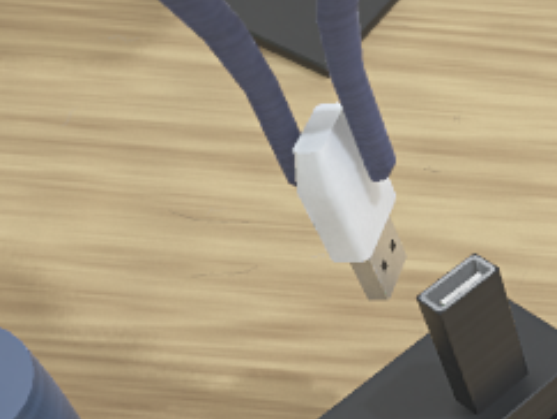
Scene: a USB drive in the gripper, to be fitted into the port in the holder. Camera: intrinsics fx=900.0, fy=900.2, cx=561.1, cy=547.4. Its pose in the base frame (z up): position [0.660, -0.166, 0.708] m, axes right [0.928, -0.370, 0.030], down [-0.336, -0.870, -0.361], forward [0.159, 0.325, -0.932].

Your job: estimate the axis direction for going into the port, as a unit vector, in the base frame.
[0.11, -0.25, -0.96]
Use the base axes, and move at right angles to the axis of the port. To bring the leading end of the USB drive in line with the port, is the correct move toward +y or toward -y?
-y
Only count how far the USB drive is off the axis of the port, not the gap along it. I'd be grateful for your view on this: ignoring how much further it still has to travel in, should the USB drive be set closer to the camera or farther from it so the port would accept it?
closer
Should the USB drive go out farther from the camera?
No
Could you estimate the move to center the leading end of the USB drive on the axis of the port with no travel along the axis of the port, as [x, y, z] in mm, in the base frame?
[11.6, -7.7, 3.3]
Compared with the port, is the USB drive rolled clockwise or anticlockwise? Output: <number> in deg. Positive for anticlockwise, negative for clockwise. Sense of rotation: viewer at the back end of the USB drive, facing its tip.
33.6
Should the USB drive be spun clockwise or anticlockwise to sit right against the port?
clockwise
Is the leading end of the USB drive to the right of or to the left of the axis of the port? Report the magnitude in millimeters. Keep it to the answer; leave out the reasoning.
Left, 12.1 mm
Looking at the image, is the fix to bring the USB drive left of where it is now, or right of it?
The fix is to bring it right.
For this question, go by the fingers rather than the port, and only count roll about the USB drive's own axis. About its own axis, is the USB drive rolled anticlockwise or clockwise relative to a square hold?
Clockwise
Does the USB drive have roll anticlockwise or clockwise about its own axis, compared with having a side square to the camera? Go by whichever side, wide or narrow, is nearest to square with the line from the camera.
Clockwise
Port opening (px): (457, 282)
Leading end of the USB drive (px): (388, 278)
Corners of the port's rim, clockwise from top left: (423, 296), (473, 258), (491, 269), (440, 308)
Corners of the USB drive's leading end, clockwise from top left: (386, 256), (407, 256), (389, 301), (367, 301)
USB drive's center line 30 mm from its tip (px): (324, 140)
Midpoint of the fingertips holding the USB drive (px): (345, 179)
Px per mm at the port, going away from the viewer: 3.5
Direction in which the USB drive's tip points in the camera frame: [0.18, 0.50, 0.84]
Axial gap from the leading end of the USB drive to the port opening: 0.4 mm
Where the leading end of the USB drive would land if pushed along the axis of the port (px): (388, 280)
